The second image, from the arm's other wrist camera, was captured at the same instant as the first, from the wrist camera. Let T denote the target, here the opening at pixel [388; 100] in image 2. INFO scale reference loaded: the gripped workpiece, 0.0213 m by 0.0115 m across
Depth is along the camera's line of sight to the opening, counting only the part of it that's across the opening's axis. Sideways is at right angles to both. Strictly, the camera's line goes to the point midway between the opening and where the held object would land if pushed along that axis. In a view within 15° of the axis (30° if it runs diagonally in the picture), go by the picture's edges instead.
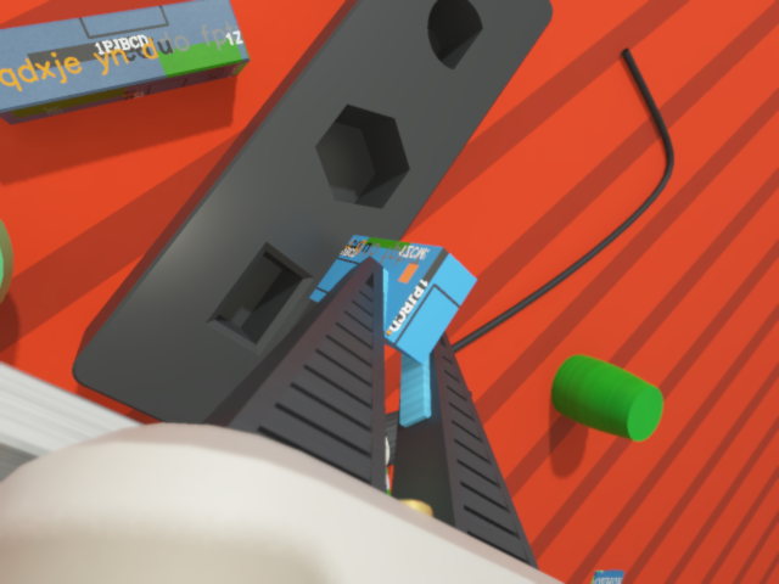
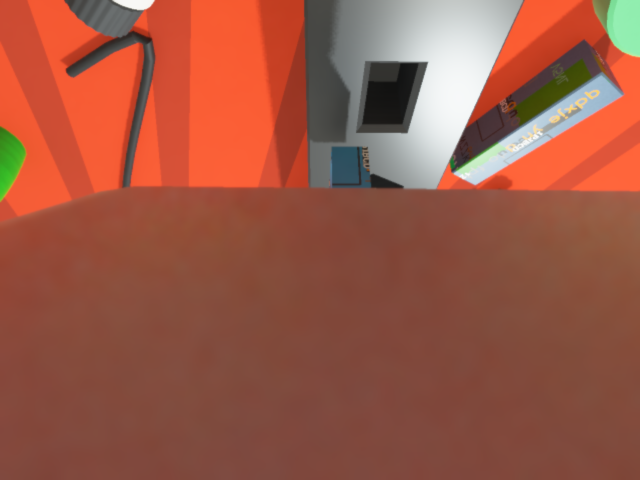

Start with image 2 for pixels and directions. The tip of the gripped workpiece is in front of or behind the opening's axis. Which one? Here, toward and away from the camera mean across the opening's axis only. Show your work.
Image 2: tip at (347, 168), opening at (388, 100)
Image 1: tip at (346, 277), opening at (262, 299)
Let g be the gap along the axis, d the offset away from image 2's camera, and s the offset to the right in image 2
s ≈ -15.0 mm
In image 2 it looks 18.8 mm out along the axis: 0.67 g + 0.74 d + 0.07 s = 18.8
In image 1 it looks -18.4 mm across the axis (down is positive): -0.98 d + 0.2 s = -18.4
Solving: g = 12.3 mm, d = 15.7 mm
=> Behind
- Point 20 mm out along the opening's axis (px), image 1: (282, 313)
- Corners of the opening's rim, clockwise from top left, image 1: (267, 251), (305, 279), (257, 346), (215, 321)
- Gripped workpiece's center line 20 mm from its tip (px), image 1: (380, 289)
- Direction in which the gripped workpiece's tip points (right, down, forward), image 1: [-0.48, -0.16, 0.86]
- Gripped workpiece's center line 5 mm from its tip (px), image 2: (347, 179)
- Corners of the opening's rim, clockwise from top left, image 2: (371, 67), (419, 67), (403, 128), (362, 128)
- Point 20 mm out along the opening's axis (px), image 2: (394, 149)
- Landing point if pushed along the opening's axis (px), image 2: (346, 141)
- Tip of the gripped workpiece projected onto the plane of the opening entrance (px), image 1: (330, 272)
